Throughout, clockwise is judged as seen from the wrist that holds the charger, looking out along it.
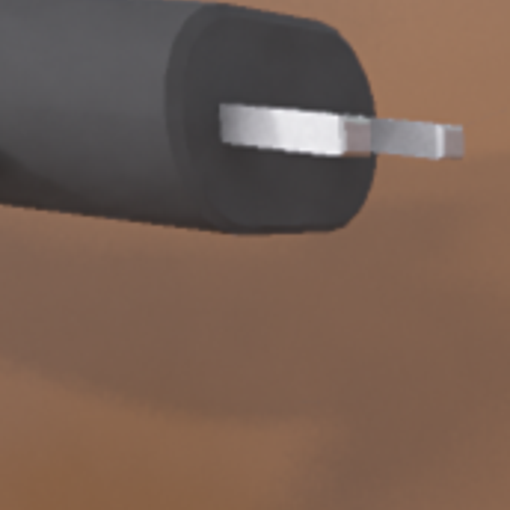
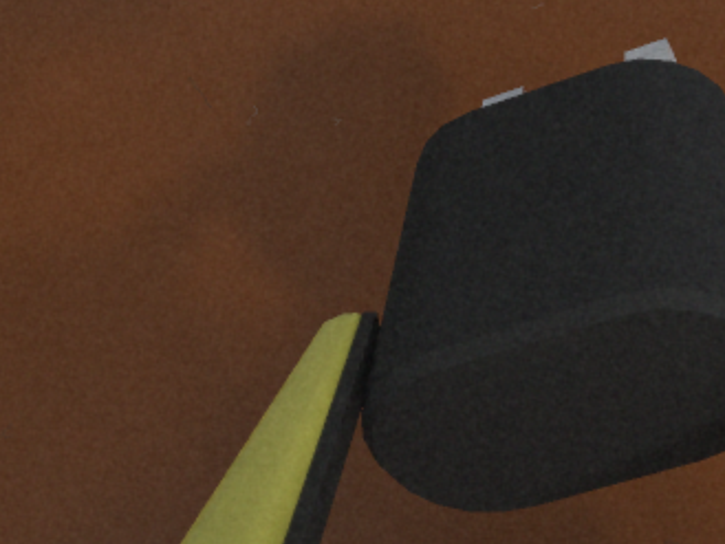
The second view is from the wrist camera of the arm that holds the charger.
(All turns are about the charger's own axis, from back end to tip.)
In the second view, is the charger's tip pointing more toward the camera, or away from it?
Away
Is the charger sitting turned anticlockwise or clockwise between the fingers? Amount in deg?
Anticlockwise, 19 deg
